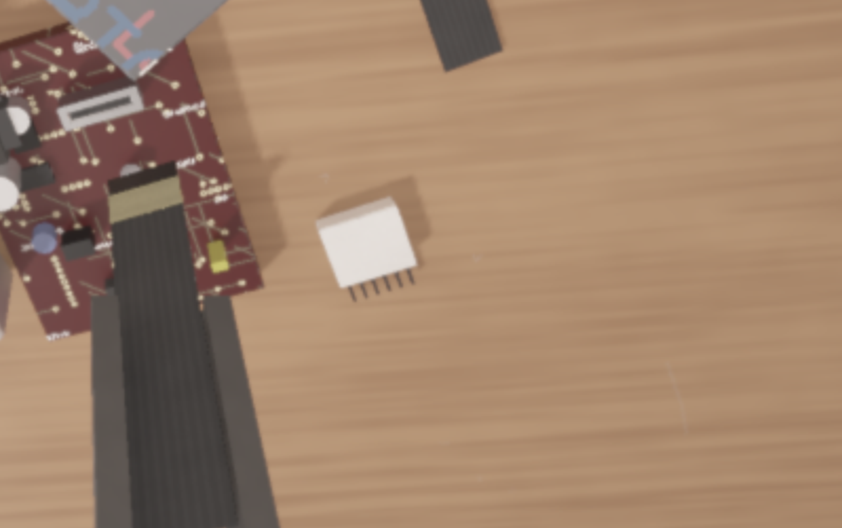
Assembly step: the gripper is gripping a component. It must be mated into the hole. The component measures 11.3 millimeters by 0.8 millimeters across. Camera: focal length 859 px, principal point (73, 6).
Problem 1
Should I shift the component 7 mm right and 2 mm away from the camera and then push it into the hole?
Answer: Not yet. That move goes the wrong way. Swing the component's tail end 5° towards the camera, pivoting on its tip. Shift the component 7 mm left and 2 mm away from the camera. Then guide it straight in.
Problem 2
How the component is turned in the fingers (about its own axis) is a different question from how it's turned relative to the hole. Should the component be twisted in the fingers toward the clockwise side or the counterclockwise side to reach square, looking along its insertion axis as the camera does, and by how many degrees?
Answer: the clockwise side, 21 degrees
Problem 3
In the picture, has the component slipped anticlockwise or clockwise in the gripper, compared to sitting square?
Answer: anticlockwise
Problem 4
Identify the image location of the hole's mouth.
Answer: (100, 109)
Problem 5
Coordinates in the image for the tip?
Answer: (141, 171)
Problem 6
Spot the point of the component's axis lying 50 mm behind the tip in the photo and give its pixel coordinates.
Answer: (174, 464)
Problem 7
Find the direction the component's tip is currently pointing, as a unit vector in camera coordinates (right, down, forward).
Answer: [0.00, -0.46, 0.89]
